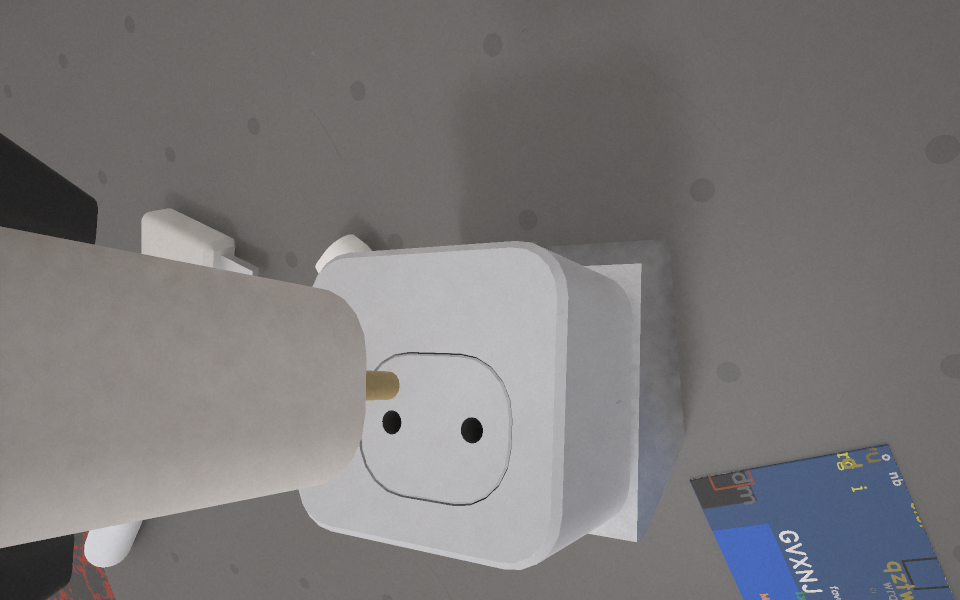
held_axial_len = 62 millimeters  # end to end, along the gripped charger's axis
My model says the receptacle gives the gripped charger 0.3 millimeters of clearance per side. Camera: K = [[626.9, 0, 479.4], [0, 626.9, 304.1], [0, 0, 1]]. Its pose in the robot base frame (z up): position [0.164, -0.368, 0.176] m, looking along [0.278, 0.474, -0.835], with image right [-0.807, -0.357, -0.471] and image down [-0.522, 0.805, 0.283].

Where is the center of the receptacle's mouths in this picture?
(430, 426)

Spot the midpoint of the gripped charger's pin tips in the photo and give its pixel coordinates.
(342, 385)

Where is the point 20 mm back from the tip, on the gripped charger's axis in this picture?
(244, 385)

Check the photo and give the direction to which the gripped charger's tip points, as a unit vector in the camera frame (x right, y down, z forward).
[0.48, 0.11, 0.87]

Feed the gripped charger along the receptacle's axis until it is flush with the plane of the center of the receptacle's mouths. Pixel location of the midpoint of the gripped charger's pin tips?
(430, 385)

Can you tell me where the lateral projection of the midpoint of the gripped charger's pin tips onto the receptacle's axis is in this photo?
(341, 435)

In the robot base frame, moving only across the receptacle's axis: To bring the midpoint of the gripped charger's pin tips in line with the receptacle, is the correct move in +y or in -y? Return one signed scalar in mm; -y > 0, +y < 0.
-6.0

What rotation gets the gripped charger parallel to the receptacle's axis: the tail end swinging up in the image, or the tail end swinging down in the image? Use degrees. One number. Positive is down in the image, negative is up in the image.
0

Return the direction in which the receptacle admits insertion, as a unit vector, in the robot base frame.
[-0.21, 0.32, -0.92]

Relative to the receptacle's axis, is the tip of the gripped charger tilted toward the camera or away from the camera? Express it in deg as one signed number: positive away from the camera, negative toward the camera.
1

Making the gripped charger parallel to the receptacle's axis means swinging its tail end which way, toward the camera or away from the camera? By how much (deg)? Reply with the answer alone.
Away, 1°

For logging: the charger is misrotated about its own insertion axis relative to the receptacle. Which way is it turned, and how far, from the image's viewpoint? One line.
counterclockwise 3 degrees

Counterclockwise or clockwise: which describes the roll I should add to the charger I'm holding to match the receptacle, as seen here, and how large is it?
Clockwise, 3°.

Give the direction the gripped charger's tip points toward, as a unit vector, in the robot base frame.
[-0.20, 0.33, -0.92]

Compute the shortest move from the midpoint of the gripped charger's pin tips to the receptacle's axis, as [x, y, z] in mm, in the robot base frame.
[-4.4, 6.0, 3.1]

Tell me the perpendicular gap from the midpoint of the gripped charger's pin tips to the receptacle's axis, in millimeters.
8.0 mm
